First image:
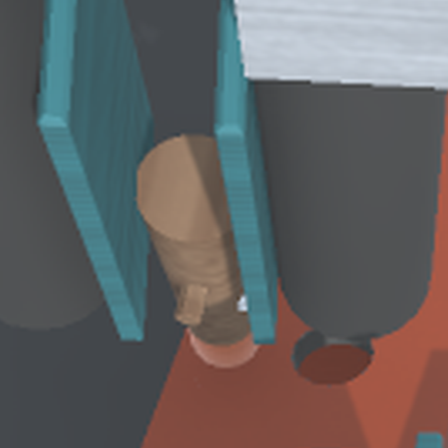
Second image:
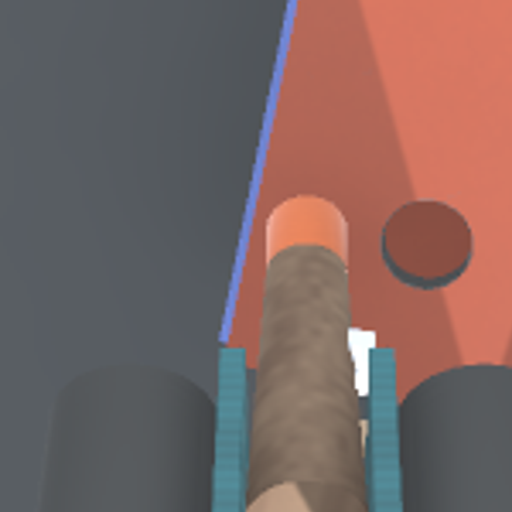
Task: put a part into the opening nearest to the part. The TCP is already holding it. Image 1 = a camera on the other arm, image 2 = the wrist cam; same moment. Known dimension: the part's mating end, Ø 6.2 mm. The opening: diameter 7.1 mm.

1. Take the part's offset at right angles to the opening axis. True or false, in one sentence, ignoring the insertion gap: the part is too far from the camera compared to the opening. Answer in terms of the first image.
True, it is too far from the camera.
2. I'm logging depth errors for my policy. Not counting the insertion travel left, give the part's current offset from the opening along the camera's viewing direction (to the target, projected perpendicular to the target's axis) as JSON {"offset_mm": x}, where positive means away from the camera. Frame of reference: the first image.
{"offset_mm": 3.6}
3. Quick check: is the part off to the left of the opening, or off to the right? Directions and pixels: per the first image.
It's off to the left.
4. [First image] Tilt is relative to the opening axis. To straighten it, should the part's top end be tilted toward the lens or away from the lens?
Away from the lens, 22.9 degrees.
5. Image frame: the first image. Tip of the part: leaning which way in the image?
Left
